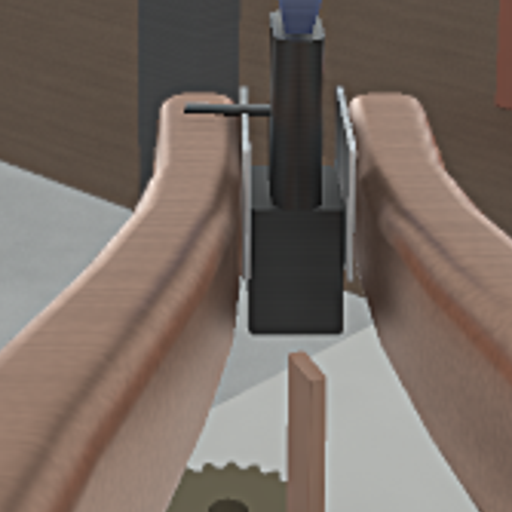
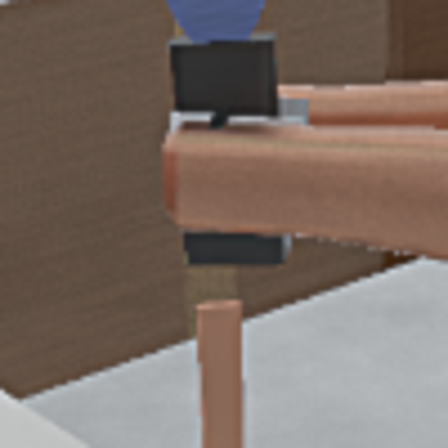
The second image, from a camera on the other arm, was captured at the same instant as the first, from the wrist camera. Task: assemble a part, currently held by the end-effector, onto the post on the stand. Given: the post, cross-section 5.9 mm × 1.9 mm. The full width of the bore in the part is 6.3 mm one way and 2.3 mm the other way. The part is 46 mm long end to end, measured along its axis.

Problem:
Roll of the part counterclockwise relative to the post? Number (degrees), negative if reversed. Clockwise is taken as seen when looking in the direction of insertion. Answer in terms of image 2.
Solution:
-20
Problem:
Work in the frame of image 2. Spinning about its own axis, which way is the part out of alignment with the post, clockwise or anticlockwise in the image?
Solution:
It's out clockwise.
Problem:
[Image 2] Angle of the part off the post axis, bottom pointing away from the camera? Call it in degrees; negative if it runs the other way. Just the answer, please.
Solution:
-1
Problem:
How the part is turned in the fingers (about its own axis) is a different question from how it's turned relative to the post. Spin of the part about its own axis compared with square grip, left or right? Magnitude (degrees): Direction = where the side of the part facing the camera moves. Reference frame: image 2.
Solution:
0 degrees
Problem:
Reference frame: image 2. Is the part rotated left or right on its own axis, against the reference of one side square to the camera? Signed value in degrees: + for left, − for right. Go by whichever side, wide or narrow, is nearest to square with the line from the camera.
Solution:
9
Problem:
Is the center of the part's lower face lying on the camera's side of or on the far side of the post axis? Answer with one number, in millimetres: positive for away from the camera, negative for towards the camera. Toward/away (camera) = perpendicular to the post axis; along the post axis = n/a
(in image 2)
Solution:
-2.2
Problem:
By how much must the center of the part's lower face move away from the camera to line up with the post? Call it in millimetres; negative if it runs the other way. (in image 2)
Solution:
2.2
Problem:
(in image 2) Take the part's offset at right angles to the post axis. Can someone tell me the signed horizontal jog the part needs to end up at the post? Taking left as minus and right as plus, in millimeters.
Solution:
-3.0 mm
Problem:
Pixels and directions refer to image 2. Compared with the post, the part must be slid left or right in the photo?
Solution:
Left
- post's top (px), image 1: [307, 365]
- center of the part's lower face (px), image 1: [292, 308]
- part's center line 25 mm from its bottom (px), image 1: [296, 55]
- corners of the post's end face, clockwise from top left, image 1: [287, 353], [304, 350], [327, 378], [310, 381]
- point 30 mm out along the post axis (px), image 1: [311, 76]
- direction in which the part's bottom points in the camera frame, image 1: [-0.01, 0.99, 0.13]
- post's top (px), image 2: [218, 304]
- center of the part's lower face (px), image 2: [239, 255]
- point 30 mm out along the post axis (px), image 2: [210, 80]
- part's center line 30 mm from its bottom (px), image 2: [220, 21]
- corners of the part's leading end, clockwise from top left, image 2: [196, 245], [291, 242], [284, 266], [185, 268]
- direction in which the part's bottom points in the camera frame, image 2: [0.07, 0.88, 0.47]
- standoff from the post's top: 7.7 mm
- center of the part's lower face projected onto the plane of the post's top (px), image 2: [240, 310]
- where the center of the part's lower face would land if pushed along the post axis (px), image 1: [291, 382]
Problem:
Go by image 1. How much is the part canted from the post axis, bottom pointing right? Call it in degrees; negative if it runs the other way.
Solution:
0
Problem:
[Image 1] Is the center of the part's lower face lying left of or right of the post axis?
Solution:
left
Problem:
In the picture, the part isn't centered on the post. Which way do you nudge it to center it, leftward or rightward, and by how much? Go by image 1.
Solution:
Rightward, 1.5 mm
